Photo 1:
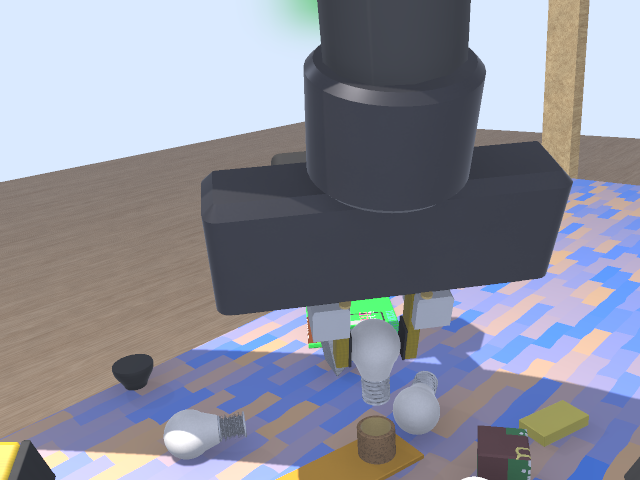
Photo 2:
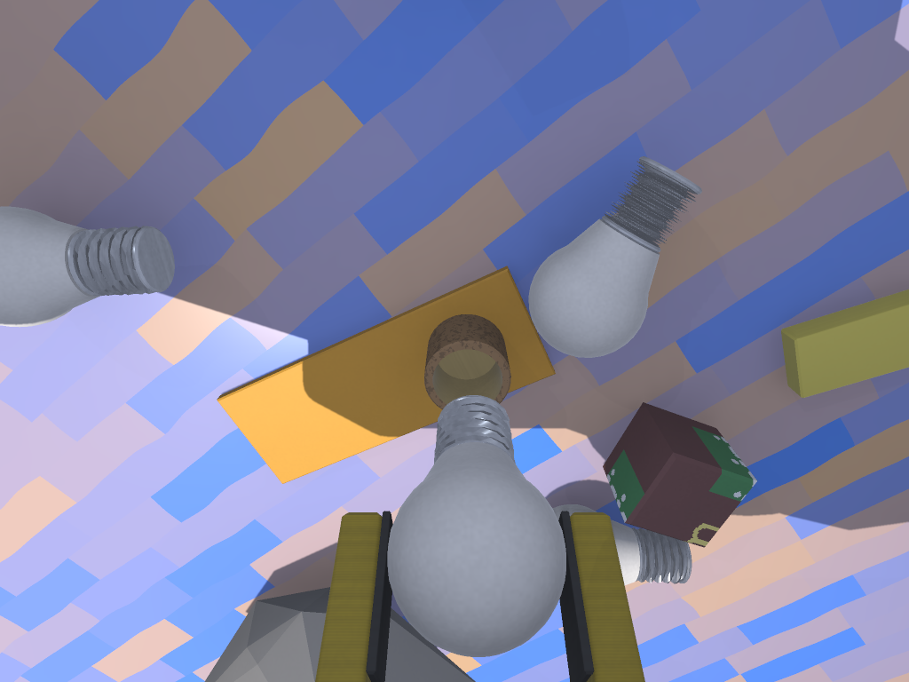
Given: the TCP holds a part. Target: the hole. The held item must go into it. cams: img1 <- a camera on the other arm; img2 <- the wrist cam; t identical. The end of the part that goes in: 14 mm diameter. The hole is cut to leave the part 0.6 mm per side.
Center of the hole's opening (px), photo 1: (375, 426)
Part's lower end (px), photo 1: (376, 397)
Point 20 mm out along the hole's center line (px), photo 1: (374, 391)
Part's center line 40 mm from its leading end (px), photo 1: (373, 325)
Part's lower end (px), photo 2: (473, 423)
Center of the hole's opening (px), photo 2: (467, 380)
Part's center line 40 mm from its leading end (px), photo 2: (477, 625)
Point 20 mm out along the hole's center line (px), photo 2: (469, 434)
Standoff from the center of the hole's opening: 16.3 mm
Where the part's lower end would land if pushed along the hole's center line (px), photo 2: (471, 380)
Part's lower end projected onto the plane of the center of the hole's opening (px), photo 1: (377, 426)
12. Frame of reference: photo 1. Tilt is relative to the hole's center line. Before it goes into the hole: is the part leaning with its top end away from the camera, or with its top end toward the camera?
toward
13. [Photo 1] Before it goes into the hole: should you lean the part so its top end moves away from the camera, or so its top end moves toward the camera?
away
